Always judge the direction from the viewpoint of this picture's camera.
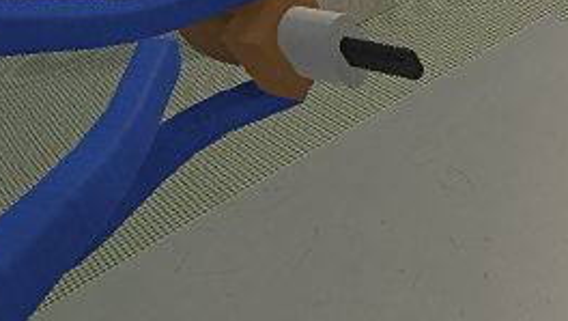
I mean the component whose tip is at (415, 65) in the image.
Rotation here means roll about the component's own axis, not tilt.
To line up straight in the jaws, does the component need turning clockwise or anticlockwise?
Clockwise
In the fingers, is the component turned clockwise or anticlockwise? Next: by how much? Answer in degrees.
15° anticlockwise
